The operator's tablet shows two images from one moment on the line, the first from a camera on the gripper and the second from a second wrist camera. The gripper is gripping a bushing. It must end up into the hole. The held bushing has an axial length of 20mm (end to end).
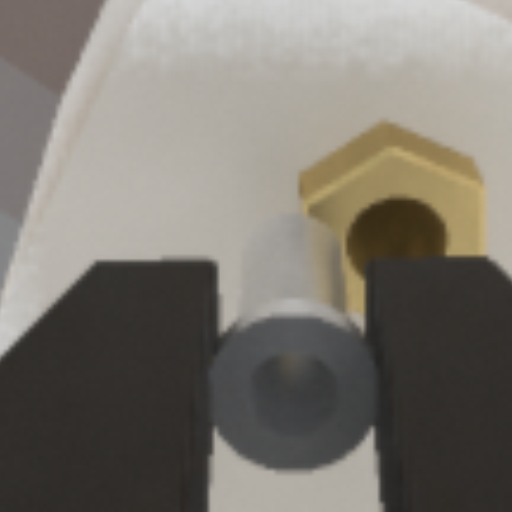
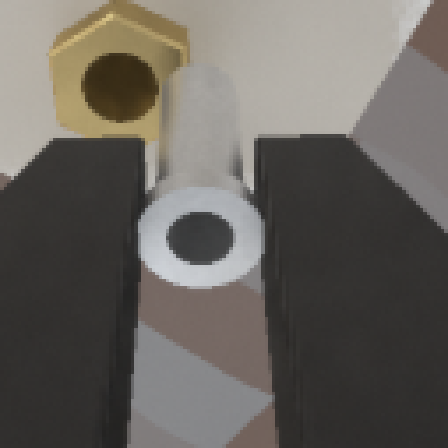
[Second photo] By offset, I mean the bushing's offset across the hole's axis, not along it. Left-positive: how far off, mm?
-7.5 mm
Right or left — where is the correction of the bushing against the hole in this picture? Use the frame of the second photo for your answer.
Left
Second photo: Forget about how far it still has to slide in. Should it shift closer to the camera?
No
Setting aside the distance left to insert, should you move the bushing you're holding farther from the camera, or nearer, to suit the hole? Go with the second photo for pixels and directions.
Farther
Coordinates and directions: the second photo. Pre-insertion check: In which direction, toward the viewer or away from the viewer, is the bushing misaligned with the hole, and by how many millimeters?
Toward the viewer, 1.6 mm
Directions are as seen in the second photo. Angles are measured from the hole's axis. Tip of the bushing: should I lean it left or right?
Right.
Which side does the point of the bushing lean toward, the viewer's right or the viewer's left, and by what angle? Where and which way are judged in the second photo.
The viewer's left, 4°
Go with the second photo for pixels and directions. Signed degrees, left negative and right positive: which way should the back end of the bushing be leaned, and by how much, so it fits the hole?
-4°
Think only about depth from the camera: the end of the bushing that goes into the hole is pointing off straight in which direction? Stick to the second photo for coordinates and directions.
Toward the camera
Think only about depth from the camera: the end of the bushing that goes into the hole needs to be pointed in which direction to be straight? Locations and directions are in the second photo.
Away from the camera
